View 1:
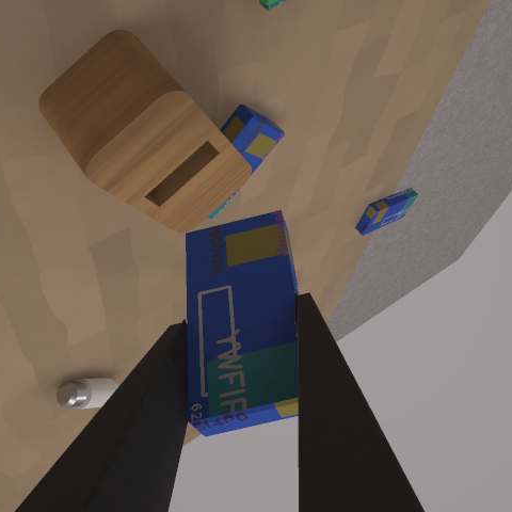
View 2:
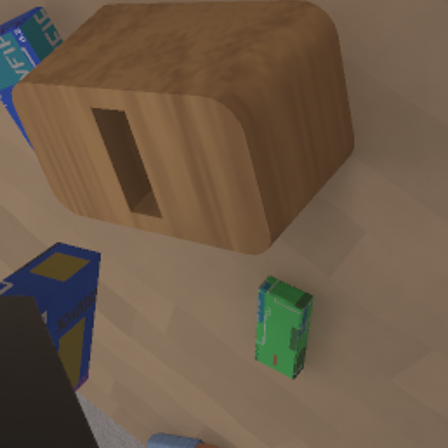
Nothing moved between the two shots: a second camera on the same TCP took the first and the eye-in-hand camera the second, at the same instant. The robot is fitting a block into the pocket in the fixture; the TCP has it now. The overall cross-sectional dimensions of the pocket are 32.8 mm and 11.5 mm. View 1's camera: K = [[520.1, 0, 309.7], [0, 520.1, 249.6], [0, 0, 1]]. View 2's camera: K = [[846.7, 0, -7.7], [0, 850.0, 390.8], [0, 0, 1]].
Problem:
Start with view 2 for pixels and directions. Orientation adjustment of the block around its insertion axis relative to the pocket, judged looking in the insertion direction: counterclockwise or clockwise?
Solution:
counterclockwise

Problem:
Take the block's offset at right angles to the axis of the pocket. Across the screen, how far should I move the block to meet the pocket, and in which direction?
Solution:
16 mm to the left

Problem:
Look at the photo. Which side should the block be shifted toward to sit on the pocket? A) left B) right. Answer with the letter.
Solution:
A

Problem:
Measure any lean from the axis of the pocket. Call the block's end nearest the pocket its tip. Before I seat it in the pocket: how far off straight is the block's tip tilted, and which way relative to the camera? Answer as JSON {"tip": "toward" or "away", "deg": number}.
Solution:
{"tip": "away", "deg": 30}

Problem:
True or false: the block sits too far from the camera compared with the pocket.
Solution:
False
